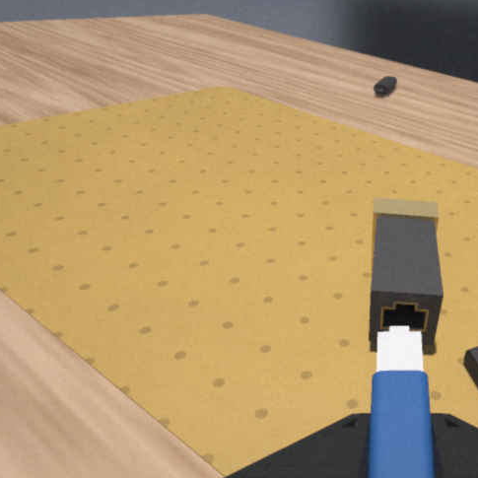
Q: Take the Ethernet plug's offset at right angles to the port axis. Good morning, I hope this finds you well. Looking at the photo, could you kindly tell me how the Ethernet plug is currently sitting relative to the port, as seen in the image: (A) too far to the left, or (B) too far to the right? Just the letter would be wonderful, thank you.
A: A
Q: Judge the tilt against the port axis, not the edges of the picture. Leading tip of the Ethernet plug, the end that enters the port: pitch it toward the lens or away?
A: Away
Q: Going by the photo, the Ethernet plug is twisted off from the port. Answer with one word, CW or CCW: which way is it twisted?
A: CCW
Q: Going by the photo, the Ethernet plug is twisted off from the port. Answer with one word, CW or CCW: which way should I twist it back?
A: CW
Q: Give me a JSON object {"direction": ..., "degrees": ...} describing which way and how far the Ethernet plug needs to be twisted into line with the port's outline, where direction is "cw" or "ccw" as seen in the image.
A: {"direction": "cw", "degrees": 5}
